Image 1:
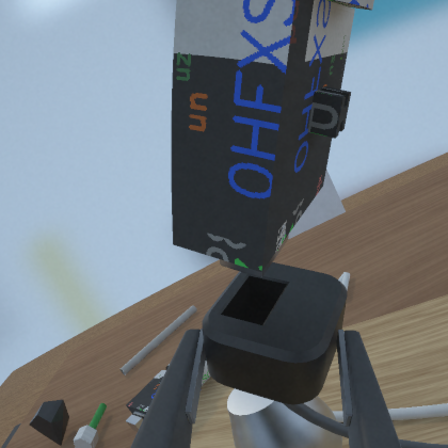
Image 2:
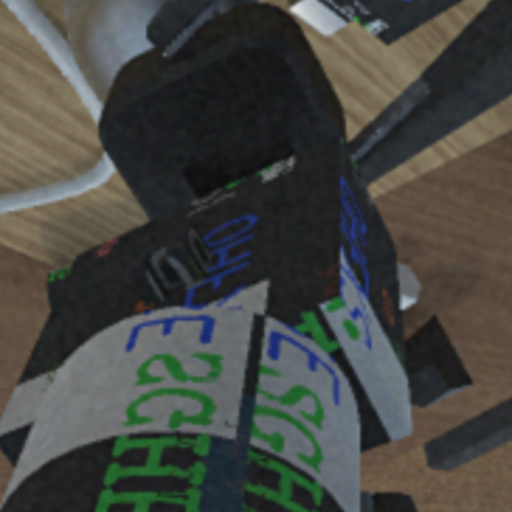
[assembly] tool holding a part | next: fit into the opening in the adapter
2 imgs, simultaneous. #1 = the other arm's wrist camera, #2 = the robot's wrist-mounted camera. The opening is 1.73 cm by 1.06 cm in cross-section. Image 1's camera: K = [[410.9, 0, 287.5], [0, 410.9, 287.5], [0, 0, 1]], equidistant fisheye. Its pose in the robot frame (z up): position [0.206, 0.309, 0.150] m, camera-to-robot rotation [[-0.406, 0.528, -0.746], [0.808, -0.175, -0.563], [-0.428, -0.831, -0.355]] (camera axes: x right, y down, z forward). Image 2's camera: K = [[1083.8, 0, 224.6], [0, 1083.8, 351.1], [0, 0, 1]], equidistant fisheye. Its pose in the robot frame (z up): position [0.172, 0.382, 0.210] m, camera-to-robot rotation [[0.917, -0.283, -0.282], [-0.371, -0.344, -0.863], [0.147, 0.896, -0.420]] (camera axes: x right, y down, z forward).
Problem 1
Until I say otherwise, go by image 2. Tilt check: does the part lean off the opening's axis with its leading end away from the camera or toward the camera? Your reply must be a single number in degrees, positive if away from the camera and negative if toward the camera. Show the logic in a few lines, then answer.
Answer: Leading end at (240, 215)
50 mm back along its center line: (201, 410)
If it were straight, that would be at (218, 446)
The difference has a component of 32.5 px toward the camera
At about 6.97 px/mm, that's 32.5 / 6.97 = 4.7 mm
Its tail end leans asin(4.7 / 50) = 5° that way, so its leading end points away from the camera
So: 5
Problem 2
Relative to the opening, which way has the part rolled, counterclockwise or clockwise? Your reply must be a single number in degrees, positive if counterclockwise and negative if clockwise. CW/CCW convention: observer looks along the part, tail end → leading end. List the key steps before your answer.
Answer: Across its leading end, its midline runs from (193, 236) to (288, 194)
Matched to the opening, that would run from (193, 236) to (288, 194)
So it's rolled about 0°
So: 0
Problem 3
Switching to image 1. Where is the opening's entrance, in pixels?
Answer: (255, 297)
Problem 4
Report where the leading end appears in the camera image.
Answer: (255, 253)
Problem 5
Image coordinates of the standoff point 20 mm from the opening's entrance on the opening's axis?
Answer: (254, 223)
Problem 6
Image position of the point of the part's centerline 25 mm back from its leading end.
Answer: (266, 149)
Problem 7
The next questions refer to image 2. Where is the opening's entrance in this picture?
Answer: (244, 176)
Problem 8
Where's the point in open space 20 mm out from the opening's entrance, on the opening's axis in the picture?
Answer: (238, 243)
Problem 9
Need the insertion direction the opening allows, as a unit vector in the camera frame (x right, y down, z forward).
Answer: [0.06, -0.60, 0.80]
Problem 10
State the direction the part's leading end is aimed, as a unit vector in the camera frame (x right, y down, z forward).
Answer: [0.09, -0.52, 0.85]
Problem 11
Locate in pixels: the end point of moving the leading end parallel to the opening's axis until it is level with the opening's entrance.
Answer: (244, 175)
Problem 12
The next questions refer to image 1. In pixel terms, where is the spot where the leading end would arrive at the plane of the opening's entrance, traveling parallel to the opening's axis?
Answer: (255, 297)
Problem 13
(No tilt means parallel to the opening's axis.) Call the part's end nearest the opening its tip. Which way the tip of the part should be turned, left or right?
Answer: It should be turned to the right.
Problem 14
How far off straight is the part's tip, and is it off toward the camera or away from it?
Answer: 3°, away from the camera
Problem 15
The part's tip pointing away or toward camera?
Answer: away
